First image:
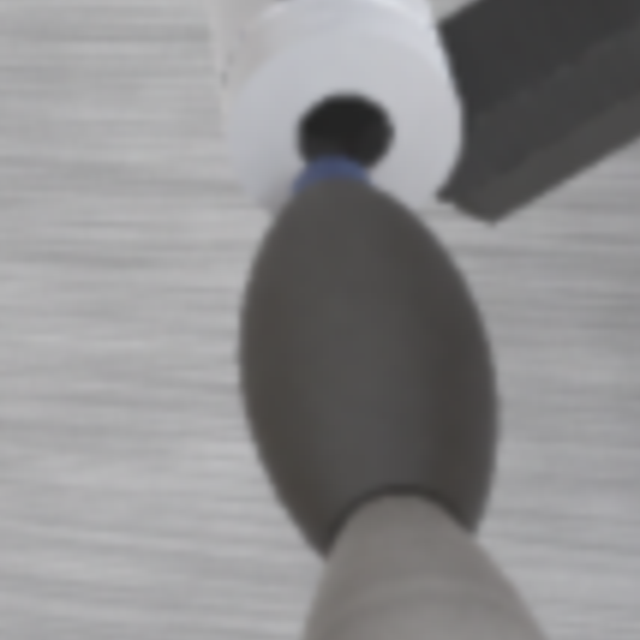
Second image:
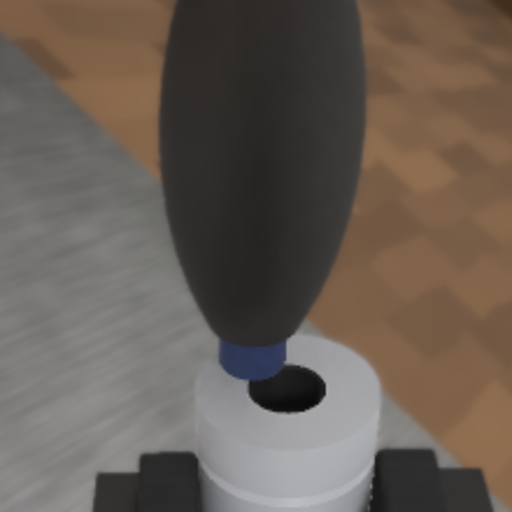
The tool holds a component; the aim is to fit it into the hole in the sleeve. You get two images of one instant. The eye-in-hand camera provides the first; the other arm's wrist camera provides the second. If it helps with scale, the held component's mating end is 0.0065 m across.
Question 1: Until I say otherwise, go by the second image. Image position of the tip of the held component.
(251, 360)
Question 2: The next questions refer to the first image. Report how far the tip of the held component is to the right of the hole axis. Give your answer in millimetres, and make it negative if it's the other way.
-1.9
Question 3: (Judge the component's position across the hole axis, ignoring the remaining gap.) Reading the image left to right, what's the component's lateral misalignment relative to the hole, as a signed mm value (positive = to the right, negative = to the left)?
-1.9 mm
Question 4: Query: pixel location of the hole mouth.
(344, 135)
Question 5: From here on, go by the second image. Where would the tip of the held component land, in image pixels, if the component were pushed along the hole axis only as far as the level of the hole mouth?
(251, 366)
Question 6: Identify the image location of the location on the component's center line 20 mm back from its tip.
(259, 175)
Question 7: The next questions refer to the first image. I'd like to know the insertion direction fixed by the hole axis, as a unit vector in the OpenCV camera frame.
[0.00, -0.45, 0.89]
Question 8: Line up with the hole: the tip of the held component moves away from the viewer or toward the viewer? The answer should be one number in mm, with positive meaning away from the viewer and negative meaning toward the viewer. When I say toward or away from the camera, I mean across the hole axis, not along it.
-4.3
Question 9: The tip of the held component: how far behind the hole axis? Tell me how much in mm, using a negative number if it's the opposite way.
4.3
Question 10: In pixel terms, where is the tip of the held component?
(331, 192)
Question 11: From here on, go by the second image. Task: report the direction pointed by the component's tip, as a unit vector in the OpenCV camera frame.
[0.04, 0.75, 0.66]
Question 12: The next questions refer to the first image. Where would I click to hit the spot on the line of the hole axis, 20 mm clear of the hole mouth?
(378, 285)
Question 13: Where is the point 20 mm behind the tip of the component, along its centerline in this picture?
(359, 342)
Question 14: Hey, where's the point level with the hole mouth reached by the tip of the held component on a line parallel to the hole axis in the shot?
(330, 187)
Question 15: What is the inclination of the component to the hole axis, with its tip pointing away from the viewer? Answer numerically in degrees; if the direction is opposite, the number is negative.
1.5
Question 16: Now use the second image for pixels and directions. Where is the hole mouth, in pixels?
(286, 388)
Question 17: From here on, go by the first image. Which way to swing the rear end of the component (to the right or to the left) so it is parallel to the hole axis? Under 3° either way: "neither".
neither
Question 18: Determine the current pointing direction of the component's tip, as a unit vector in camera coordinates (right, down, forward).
[0.01, -0.43, 0.90]
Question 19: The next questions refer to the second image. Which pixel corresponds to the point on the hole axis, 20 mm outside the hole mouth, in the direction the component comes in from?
(292, 202)
